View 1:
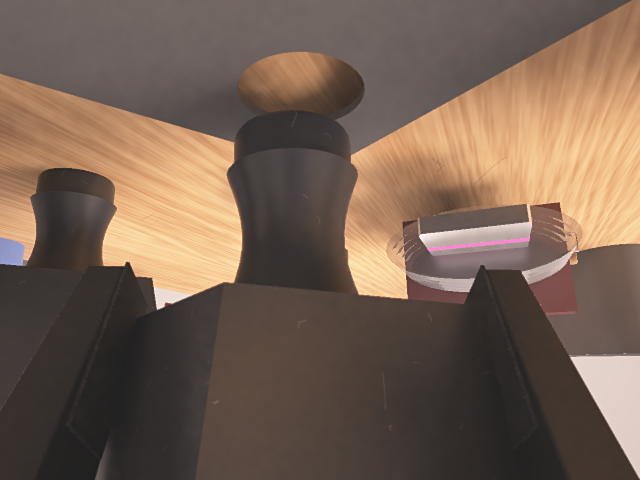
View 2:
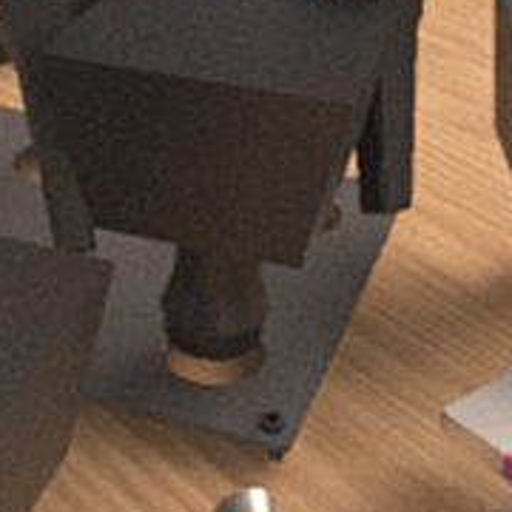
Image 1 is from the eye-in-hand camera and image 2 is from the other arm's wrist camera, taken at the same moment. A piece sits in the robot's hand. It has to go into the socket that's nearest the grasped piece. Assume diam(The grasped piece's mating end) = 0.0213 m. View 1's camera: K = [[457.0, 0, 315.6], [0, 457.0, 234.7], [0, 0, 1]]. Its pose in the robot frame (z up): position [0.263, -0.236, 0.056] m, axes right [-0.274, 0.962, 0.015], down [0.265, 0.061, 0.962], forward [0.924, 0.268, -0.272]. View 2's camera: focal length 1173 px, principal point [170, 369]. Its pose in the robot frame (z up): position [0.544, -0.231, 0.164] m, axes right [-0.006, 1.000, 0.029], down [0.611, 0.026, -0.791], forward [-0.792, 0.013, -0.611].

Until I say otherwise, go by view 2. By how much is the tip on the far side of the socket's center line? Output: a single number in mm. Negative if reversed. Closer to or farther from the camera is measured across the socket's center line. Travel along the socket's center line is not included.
-3.6
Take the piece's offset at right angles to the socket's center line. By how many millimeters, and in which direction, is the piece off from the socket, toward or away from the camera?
3.6 mm toward the camera
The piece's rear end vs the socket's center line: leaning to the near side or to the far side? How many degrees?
1° to the far side
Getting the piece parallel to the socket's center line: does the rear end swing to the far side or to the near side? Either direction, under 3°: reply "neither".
neither
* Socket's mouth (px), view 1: [301, 93]
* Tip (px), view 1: [292, 139]
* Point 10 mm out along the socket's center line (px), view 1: [301, 142]
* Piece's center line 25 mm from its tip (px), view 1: [293, 271]
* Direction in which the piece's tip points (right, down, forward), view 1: [-0.02, -0.96, 0.29]
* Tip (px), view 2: [212, 333]
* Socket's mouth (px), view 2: [214, 351]
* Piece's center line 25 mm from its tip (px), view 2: [219, 232]
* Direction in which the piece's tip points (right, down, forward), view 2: [-0.03, 0.80, 0.60]
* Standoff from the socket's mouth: 7.7 mm
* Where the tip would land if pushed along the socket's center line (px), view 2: [211, 361]
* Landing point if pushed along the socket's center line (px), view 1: [292, 103]
